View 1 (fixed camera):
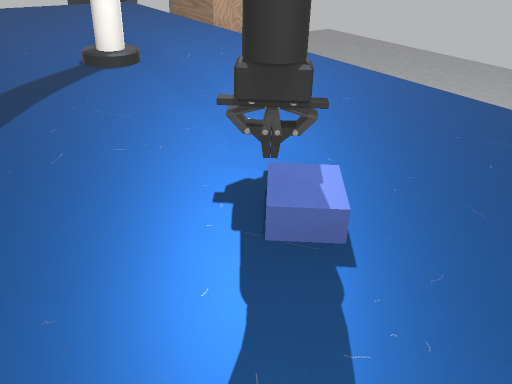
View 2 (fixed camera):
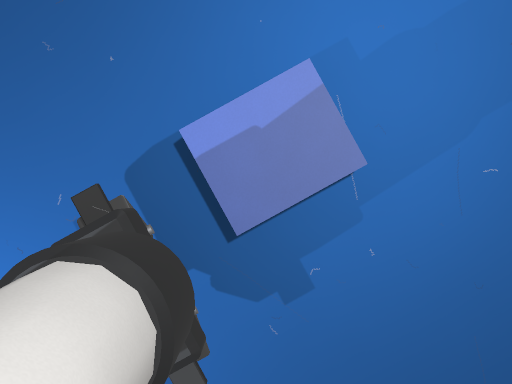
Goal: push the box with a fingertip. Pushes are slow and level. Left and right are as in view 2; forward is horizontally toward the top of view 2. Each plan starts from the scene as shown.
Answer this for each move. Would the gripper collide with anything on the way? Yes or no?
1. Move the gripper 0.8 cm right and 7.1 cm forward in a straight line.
Yes
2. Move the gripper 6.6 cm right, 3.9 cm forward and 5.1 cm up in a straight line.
No
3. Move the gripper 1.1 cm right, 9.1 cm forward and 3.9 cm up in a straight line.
No
